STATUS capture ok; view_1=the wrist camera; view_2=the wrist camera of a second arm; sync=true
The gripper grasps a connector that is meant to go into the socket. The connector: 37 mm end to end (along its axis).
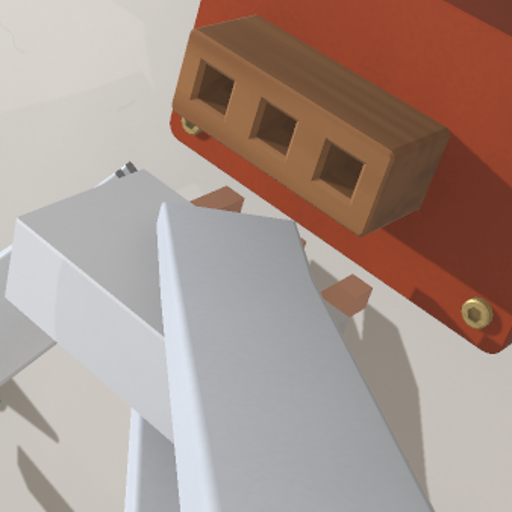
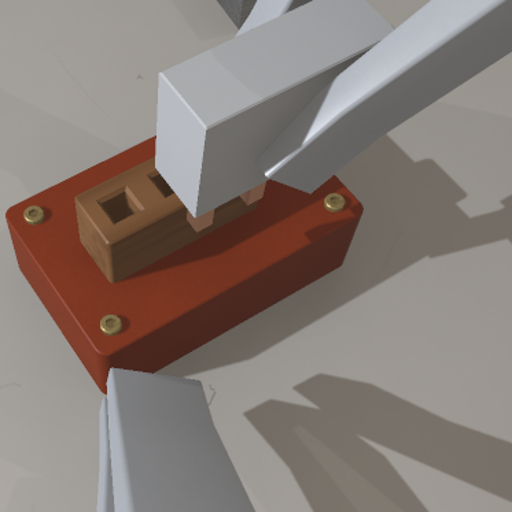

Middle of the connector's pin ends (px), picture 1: [293, 244]
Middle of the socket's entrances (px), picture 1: [273, 130]
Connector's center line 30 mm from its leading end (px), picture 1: [146, 319]
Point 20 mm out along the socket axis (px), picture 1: [178, 163]
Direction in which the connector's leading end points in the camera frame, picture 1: [0.67, -0.31, 0.68]
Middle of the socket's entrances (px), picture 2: [170, 179]
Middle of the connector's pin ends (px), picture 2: [249, 195]
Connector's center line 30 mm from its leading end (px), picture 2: [274, 84]
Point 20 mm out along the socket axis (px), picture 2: [173, 107]
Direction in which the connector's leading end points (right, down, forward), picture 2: [-0.01, 0.40, 0.91]
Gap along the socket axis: 1.8 mm
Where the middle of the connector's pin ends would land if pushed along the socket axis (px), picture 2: [248, 200]
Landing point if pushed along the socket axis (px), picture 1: [301, 241]
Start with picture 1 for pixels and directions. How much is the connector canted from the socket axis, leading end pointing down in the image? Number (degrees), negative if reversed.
-1
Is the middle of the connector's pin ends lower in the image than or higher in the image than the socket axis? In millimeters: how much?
Lower, 16.2 mm
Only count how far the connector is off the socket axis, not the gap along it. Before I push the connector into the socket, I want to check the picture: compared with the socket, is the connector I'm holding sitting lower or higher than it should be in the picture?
lower
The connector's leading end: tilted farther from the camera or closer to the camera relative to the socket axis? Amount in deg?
Closer, 2 degrees
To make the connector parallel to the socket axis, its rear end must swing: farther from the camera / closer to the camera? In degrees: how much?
Closer, 2 degrees
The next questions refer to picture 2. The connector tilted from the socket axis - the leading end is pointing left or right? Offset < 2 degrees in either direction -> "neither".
neither
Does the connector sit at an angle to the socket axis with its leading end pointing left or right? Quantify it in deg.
Left, 1 degree
